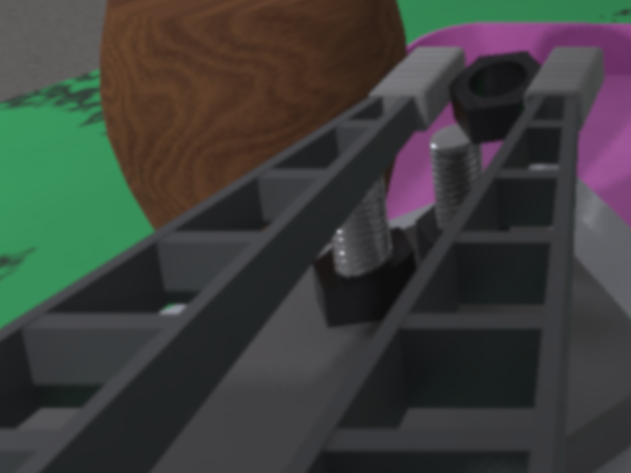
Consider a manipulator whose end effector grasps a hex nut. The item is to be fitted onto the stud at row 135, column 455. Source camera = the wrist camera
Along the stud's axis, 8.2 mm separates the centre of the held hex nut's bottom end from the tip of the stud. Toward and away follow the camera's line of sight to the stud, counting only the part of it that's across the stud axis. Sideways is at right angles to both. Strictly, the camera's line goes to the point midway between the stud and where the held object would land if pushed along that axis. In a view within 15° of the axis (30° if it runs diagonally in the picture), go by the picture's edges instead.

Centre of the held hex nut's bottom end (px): x=504, y=113
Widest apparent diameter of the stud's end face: 51 px
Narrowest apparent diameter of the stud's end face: 23 px
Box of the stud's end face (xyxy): [429, 123, 479, 148]
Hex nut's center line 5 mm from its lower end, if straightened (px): x=502, y=90
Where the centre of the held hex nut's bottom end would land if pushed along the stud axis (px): x=507, y=151
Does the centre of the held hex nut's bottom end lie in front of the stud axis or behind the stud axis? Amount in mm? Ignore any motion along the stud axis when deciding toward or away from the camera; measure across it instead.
10.4 mm in front
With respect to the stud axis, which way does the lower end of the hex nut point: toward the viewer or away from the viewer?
Away
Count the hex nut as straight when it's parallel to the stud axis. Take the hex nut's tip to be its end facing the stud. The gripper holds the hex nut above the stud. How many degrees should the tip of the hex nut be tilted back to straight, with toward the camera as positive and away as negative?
+10°
